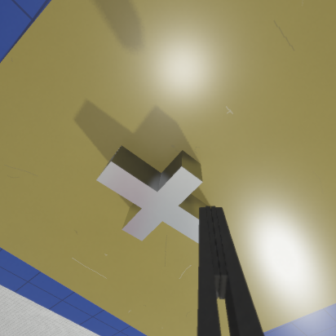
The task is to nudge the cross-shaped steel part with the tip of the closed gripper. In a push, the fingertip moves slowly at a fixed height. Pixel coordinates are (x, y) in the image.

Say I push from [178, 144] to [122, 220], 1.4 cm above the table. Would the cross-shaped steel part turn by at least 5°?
Yes.

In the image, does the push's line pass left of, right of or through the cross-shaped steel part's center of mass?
Left of it

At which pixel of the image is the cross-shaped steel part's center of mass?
[161, 196]

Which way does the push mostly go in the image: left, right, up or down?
down
